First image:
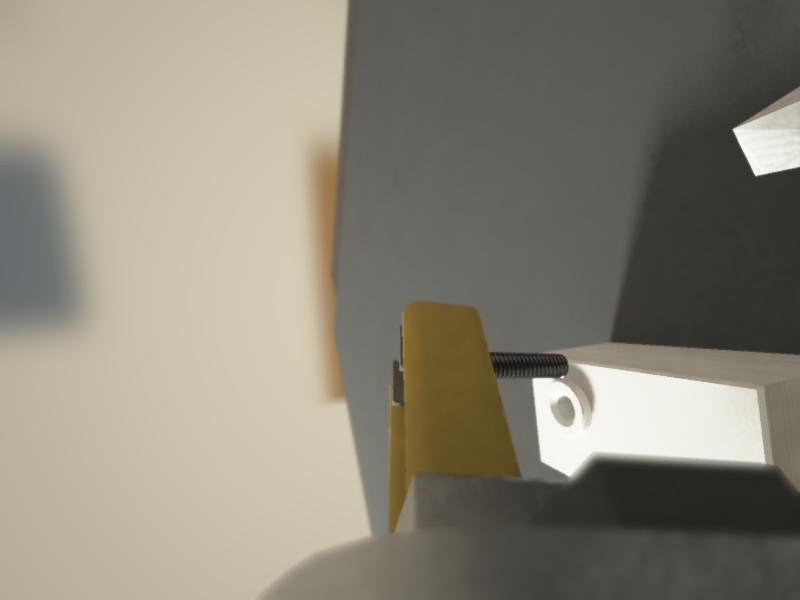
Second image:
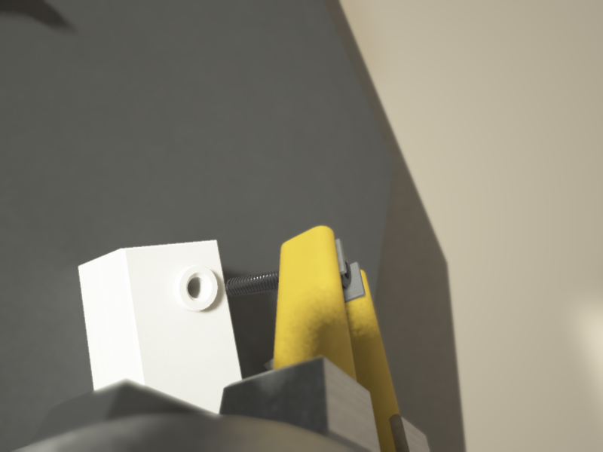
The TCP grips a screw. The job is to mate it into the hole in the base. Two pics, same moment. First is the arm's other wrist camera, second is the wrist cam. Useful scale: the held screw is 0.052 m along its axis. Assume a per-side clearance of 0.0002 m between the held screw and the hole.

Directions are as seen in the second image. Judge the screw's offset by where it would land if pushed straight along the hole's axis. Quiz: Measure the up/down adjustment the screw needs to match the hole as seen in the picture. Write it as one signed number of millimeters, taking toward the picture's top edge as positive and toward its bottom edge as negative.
+2.5 mm

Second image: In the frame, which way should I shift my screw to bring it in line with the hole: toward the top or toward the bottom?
top

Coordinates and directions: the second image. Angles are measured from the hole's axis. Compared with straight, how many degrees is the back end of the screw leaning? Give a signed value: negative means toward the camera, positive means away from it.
+8°

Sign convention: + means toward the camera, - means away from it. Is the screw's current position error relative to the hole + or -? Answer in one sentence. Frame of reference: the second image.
The error is -.

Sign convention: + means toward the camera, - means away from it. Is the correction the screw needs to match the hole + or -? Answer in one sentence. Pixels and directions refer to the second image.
The correction is +.

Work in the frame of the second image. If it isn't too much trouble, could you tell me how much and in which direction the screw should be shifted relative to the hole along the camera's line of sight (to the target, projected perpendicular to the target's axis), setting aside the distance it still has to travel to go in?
14.8 mm toward the camera
